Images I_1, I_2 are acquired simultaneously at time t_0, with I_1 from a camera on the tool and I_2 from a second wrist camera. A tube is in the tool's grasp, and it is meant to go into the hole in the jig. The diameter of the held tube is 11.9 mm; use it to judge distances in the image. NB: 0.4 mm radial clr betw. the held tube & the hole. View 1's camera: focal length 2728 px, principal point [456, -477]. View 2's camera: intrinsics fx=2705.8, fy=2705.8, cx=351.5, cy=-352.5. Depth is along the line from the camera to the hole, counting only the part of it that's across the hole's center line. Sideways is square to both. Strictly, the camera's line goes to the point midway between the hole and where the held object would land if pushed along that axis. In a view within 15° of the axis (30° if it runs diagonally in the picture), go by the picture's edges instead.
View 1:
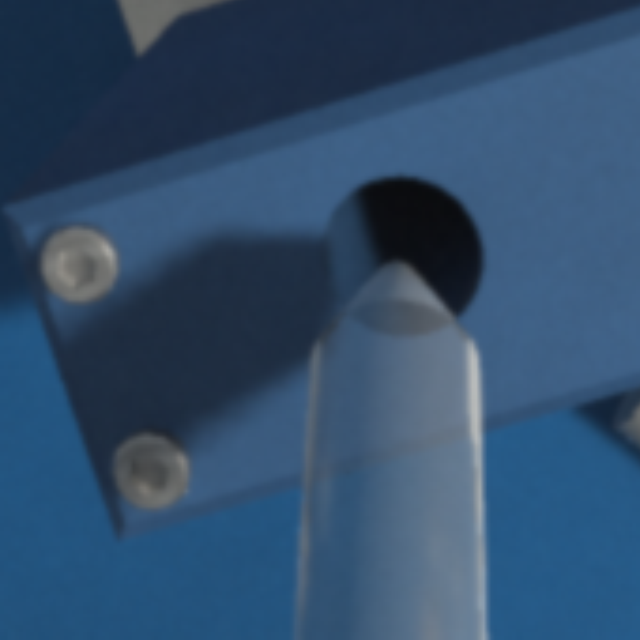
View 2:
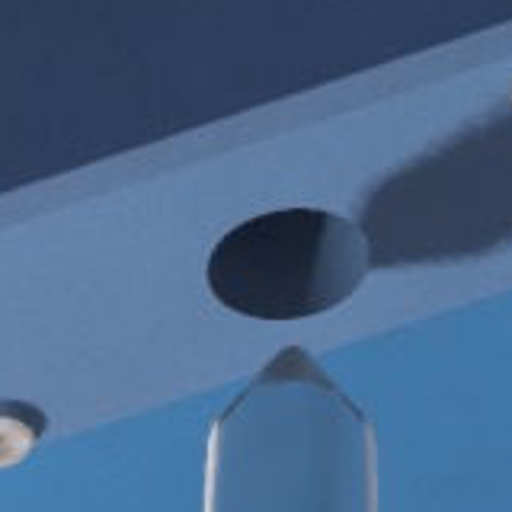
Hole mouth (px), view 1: [402, 256]
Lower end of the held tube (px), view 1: [396, 279]
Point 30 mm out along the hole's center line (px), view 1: [341, 403]
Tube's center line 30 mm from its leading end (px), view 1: [391, 561]
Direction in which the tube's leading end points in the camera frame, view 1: [-0.01, -0.34, 0.94]
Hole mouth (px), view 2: [289, 265]
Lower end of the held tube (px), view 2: [293, 363]
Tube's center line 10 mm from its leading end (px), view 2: [291, 446]
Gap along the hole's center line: 8 mm
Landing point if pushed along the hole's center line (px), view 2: [280, 275]
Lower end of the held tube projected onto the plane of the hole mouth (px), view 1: [411, 243]
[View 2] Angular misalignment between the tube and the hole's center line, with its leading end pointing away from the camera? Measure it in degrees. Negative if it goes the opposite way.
+17.2
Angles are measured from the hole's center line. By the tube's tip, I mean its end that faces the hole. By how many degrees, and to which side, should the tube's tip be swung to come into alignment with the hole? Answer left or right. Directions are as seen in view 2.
5.4 degrees, left
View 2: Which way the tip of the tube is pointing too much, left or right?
It points too much to the right.
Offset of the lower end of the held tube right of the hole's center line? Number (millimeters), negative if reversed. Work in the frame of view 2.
-1
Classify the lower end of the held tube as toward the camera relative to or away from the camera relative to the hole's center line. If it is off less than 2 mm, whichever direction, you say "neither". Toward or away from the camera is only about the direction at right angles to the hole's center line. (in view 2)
neither
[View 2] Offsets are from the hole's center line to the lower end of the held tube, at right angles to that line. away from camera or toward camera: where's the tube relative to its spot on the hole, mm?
away from camera, 1 mm
